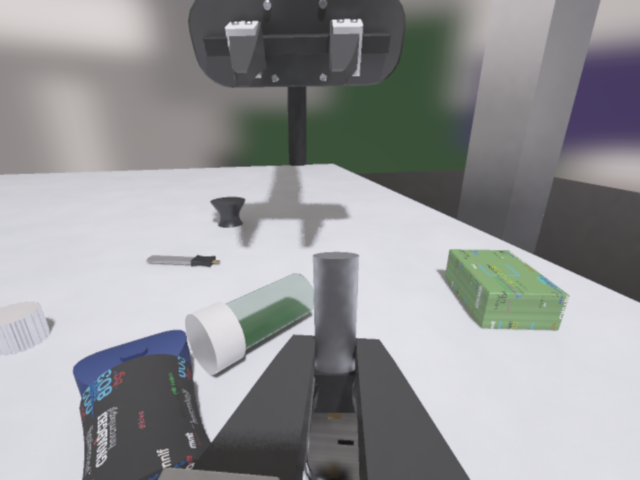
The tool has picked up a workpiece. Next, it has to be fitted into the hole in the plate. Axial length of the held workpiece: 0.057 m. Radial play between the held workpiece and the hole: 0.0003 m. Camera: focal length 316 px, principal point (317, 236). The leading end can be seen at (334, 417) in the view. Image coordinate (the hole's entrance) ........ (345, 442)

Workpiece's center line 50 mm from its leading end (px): (335, 280)
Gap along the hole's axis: 10 mm
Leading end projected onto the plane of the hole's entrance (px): (334, 441)
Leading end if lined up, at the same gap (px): (346, 418)
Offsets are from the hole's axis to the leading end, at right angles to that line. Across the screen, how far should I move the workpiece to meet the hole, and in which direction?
4 mm to the right
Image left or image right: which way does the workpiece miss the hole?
Image left
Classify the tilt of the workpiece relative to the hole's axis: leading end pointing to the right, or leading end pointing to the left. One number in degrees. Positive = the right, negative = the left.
1
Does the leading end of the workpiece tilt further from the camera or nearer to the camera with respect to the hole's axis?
Further
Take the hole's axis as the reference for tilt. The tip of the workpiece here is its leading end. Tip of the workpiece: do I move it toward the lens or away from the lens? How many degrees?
Toward the lens, 2°
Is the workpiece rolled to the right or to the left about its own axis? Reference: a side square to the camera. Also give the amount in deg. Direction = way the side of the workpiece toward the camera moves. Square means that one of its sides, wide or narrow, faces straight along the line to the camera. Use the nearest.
Right, 2 degrees
